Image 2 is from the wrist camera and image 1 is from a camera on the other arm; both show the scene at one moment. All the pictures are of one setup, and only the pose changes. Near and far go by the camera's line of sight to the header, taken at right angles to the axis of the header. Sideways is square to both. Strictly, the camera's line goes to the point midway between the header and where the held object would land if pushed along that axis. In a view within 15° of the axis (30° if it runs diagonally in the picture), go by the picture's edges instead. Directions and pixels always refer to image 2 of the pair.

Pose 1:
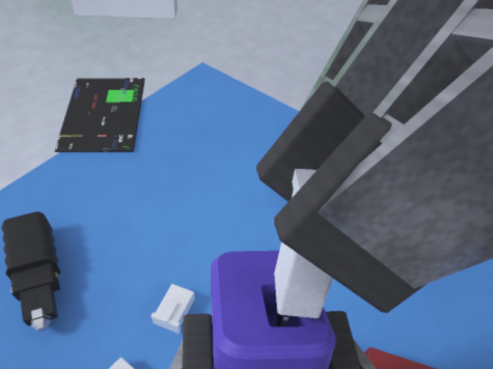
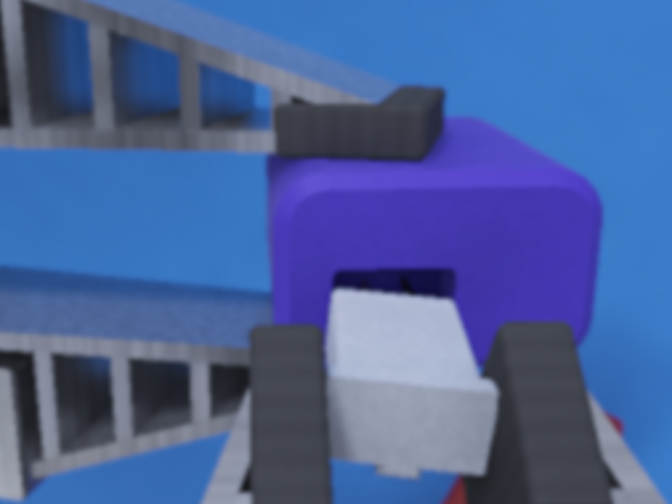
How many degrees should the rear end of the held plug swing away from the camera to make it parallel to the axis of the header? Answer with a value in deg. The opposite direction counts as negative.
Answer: -1.9
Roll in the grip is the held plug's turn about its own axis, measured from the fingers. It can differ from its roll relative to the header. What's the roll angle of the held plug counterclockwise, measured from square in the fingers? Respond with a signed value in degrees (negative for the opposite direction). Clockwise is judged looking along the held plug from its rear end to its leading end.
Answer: -5.5
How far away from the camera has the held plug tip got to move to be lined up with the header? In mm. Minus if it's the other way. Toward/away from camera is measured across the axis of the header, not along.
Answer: -0.9
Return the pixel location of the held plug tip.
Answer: [389, 326]
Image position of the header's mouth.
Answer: [393, 304]
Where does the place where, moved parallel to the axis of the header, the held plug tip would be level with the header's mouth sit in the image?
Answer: [385, 316]

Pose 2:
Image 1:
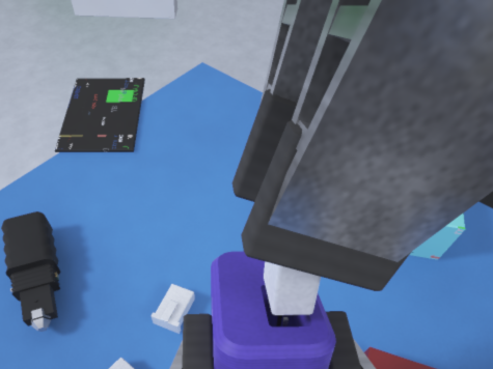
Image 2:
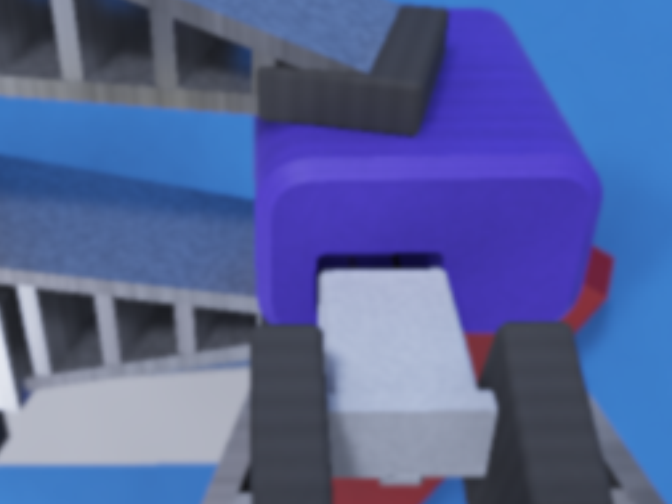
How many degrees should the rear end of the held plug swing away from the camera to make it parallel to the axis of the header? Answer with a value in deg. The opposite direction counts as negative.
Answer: 0.0
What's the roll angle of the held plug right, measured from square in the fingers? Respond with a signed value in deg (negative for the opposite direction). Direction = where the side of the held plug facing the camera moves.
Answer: -0.2
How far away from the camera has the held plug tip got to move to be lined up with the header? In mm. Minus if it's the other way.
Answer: 0.0
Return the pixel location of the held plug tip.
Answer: [380, 298]
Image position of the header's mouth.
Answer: [378, 284]
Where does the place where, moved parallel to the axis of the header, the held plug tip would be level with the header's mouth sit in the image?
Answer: [378, 284]

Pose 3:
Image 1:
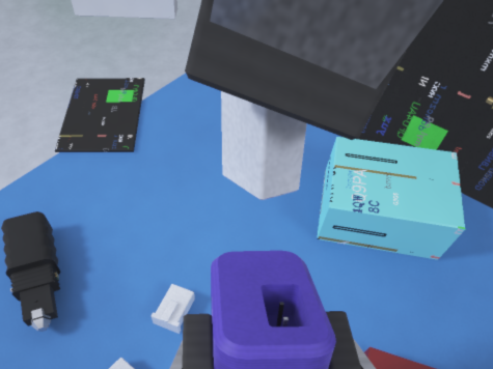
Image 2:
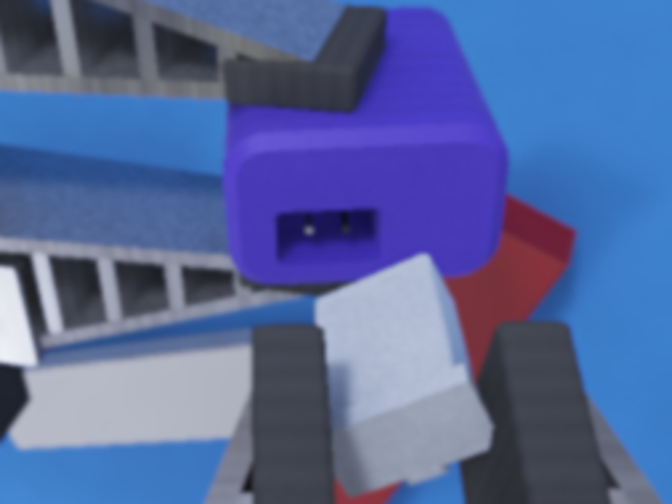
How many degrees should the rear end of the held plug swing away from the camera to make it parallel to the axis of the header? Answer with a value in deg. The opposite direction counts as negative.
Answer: 1.9
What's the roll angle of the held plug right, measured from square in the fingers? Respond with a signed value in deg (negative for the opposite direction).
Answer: -28.0
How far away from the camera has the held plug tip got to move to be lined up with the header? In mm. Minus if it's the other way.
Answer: 5.1
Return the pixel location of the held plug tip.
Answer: [383, 302]
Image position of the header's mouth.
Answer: [328, 237]
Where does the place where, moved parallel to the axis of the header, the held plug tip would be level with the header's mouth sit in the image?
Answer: [363, 192]

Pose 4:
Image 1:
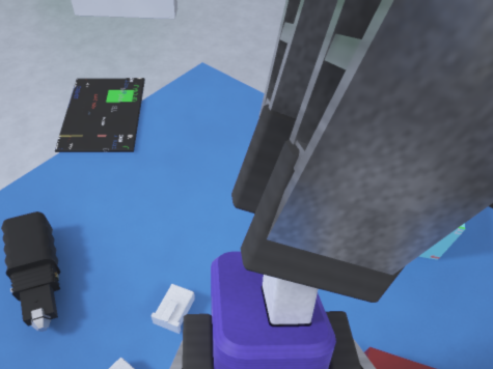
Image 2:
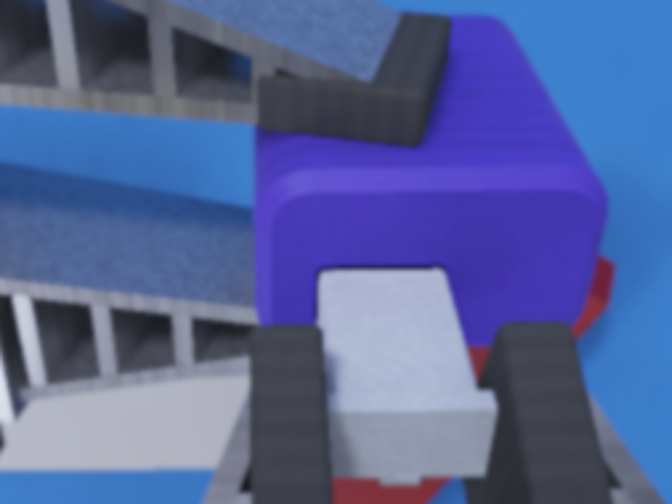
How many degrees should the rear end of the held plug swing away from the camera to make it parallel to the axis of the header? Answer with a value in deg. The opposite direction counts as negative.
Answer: 0.0
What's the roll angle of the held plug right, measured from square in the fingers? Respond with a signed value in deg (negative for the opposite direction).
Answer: 0.0
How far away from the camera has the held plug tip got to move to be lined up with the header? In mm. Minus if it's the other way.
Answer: 0.0
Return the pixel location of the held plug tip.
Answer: [379, 298]
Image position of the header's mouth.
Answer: [379, 297]
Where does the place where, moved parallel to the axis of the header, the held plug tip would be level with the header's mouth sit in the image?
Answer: [379, 297]

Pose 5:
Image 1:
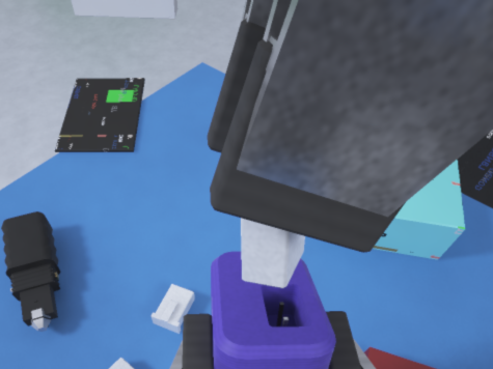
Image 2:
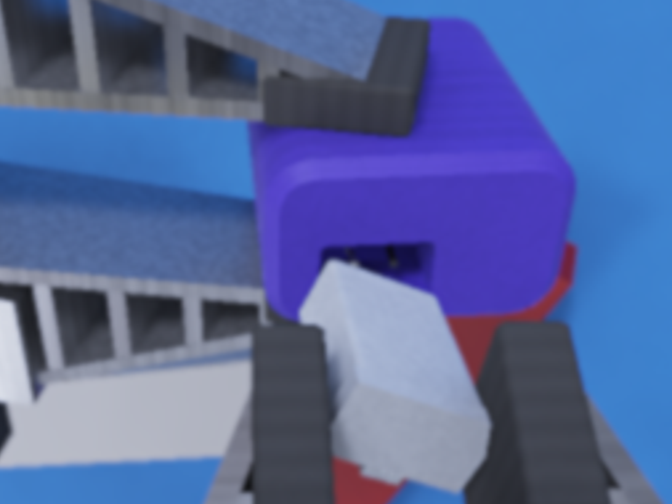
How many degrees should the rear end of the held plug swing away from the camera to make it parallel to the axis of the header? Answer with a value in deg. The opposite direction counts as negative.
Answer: 3.2
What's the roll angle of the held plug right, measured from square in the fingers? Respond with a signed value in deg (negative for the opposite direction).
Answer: 25.2
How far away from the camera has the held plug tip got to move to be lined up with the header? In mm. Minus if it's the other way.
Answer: 3.9
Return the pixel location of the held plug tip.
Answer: [367, 305]
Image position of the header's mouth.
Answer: [376, 272]
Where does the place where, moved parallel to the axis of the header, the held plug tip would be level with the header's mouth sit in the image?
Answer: [353, 247]
